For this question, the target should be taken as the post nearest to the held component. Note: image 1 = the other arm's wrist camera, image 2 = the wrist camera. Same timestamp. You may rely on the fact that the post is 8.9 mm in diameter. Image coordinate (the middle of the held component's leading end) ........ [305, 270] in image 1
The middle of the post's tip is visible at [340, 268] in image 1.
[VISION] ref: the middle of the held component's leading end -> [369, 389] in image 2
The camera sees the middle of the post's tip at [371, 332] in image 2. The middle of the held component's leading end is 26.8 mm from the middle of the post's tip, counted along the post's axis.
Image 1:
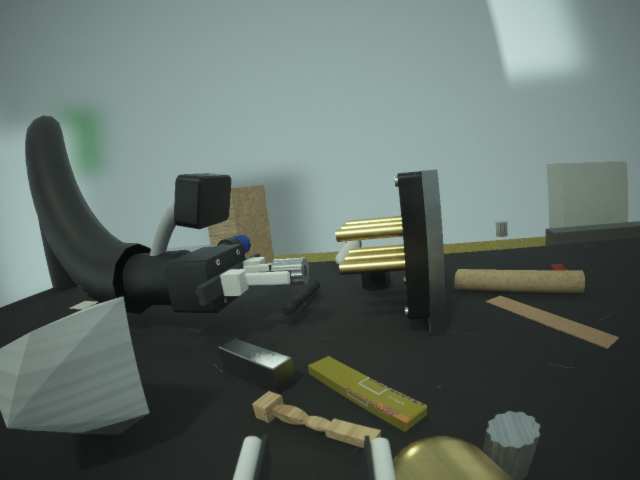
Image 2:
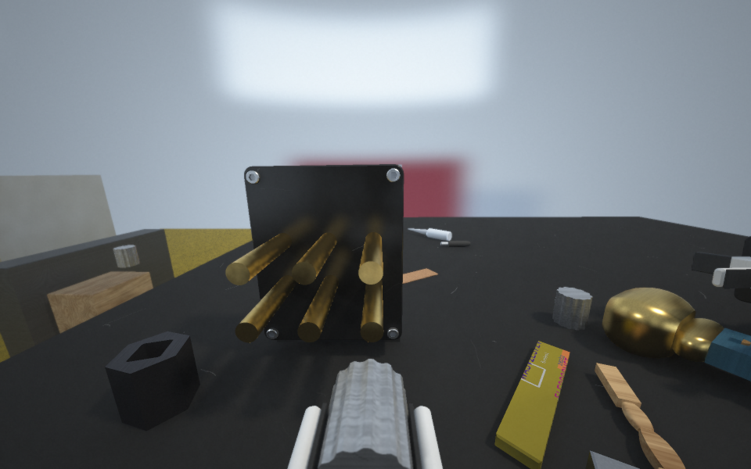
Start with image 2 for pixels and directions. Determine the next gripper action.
It's lined up and straight, so slide it straight on.

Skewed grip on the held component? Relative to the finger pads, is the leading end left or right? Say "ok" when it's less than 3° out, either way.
ok
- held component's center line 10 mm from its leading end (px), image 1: [292, 271]
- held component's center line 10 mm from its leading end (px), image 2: [367, 423]
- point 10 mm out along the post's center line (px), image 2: [371, 349]
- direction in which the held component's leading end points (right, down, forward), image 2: [0.01, -0.24, 0.97]
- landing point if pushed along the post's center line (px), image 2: [371, 332]
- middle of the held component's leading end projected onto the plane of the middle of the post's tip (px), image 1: [340, 268]

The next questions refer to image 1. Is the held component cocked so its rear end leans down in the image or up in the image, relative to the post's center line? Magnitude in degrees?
0°
